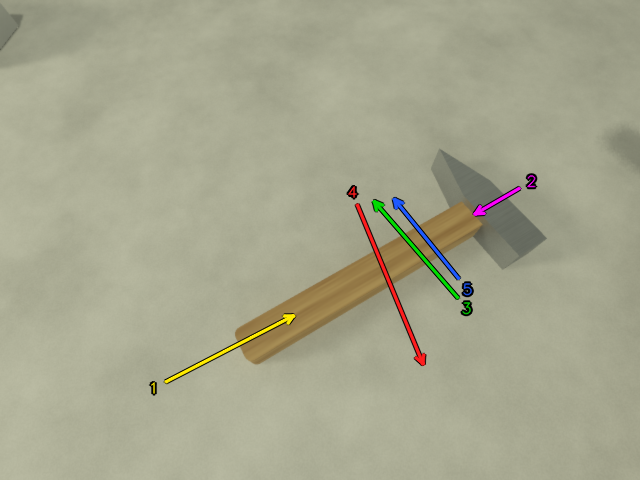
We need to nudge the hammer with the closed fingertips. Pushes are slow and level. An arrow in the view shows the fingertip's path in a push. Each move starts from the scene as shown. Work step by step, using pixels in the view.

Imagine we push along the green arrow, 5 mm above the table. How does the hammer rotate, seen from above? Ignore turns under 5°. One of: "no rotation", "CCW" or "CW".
Center of mass: [472, 219]
Path: [457, 297] to [374, 201]
Looking along the push, its line passes 39 mm left of the center of mass.
Pushing on the left turns it clockwise.
Answer: CW

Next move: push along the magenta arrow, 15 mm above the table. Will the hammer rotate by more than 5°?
Center of mass: [472, 219]
Path: [519, 188] to [475, 213]
Looking along the push, its line passes 1 mm right of the center of mass.
That leaves almost no lever to turn it.
Answer: No
